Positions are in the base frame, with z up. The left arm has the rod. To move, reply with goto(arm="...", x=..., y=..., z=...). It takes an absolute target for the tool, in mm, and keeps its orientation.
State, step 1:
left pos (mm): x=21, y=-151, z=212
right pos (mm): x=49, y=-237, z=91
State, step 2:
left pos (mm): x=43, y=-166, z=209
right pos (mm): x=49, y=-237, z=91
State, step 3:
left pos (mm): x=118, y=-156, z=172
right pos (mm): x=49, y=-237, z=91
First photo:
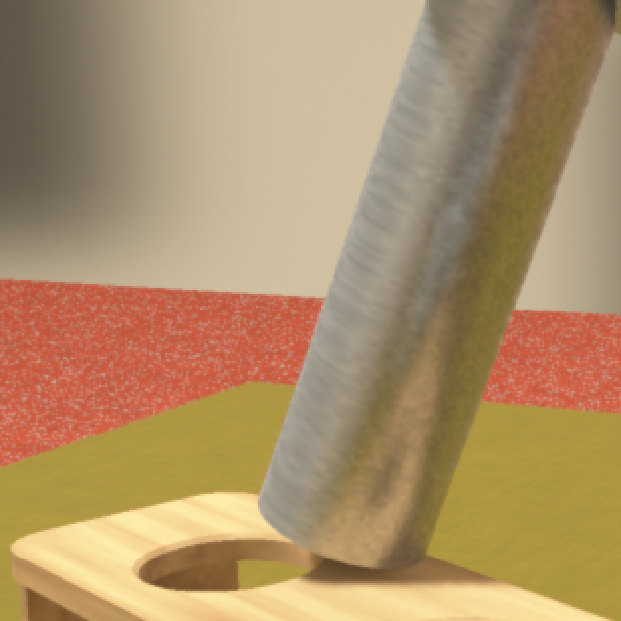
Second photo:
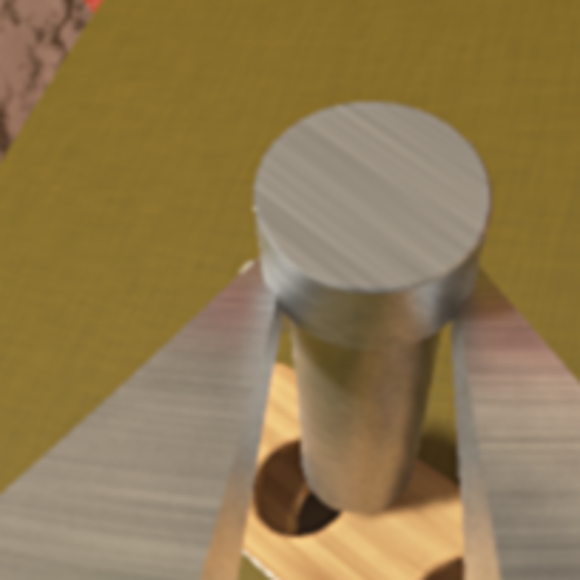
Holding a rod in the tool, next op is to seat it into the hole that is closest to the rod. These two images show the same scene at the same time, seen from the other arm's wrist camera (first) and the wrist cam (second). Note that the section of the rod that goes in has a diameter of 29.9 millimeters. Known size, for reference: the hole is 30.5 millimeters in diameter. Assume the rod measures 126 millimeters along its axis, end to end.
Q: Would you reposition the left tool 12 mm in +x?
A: goto(arm="left", x=130, y=-156, z=172)
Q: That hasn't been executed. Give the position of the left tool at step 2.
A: x=43, y=-166, z=209
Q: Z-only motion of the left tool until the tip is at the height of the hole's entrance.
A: goto(arm="left", x=118, y=-156, z=167)
